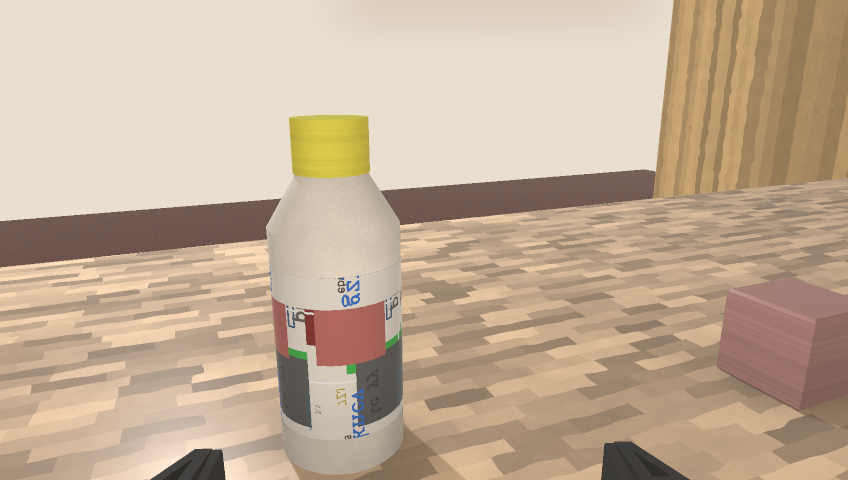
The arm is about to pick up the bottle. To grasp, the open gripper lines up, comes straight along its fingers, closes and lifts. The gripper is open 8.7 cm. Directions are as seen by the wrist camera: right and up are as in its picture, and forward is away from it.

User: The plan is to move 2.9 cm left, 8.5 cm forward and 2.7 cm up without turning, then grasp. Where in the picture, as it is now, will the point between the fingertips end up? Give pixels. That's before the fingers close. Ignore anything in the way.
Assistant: (342, 310)

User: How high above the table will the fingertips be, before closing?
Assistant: 5.9 cm

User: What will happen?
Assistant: It's held firmly, and lifts cleanly.

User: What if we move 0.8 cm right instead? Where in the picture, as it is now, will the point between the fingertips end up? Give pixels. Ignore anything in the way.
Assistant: (447, 470)

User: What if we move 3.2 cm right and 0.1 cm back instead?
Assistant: (552, 473)

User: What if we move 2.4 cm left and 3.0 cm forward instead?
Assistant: (330, 429)

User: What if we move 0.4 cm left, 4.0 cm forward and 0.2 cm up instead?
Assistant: (404, 412)

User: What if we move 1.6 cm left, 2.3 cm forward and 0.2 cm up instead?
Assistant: (357, 430)
